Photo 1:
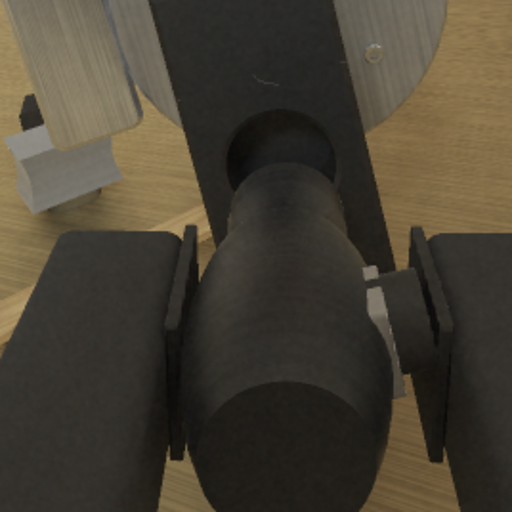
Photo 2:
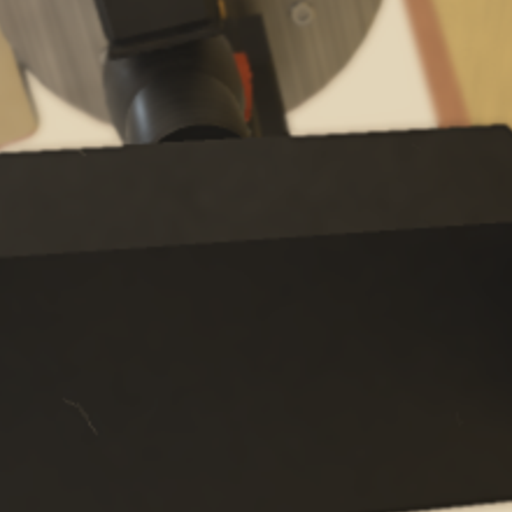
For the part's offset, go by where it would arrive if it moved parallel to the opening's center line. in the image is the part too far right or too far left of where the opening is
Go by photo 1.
too far right
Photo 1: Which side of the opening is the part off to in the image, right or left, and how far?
Right, 1 mm
